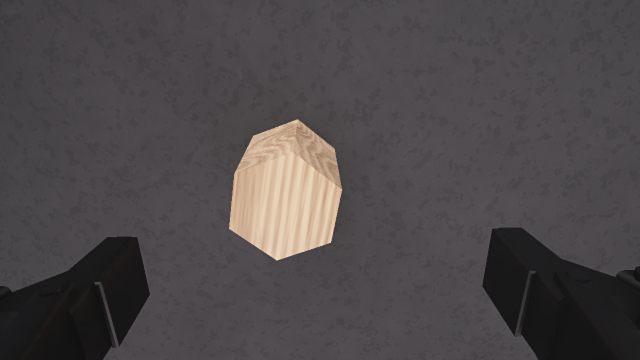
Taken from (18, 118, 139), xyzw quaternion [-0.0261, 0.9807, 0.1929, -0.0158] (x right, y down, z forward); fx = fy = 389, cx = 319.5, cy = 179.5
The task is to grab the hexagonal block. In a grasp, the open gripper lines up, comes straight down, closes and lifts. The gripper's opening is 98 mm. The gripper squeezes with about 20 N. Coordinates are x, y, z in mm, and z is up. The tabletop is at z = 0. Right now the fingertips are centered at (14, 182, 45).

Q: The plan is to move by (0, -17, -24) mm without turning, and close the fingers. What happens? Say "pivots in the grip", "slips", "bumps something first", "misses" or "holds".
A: holds

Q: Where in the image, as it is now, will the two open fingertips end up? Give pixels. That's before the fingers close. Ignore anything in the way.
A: (166, 179) and (467, 173)

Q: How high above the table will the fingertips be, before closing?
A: 21 mm
